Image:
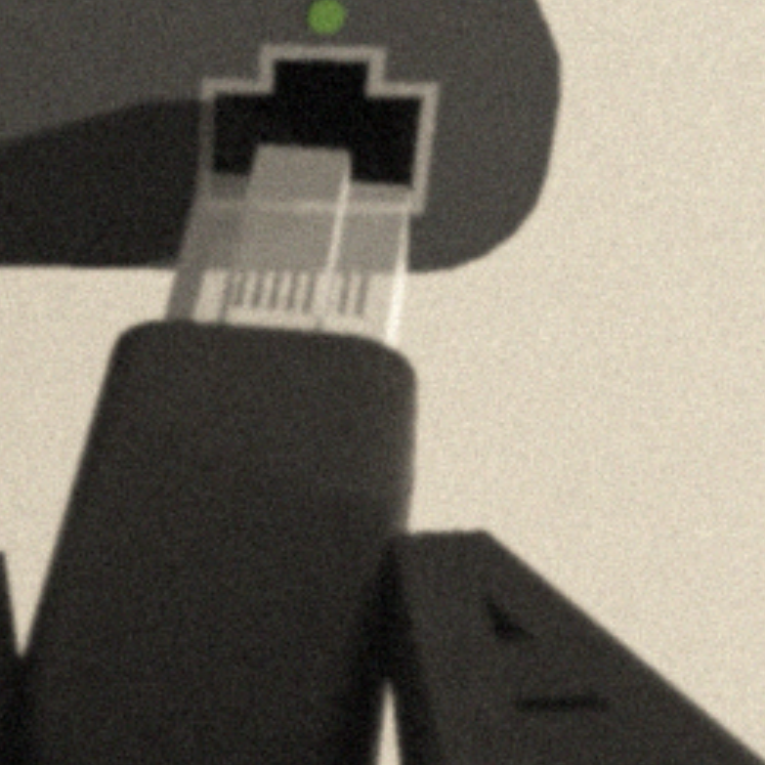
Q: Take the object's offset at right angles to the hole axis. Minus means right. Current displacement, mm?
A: 1 mm

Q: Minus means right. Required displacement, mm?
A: -1 mm

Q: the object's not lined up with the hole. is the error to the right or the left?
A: to the left

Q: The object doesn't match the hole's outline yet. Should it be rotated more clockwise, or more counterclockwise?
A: It should be rotated more clockwise.

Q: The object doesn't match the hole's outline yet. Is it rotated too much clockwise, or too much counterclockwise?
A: It's rotated too much counterclockwise.

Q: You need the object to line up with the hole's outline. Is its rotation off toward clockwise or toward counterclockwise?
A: It's off toward counterclockwise.

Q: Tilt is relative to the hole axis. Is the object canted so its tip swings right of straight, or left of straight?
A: Right

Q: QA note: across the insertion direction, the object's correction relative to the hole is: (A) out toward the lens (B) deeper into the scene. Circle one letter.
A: A

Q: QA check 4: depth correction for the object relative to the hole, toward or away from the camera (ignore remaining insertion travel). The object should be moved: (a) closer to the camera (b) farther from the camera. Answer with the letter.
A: a

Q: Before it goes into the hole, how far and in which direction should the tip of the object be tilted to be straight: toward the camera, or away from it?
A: 9° away from the camera

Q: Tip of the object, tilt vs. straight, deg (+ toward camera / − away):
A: 9°

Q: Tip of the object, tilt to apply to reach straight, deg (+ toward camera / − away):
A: -9°
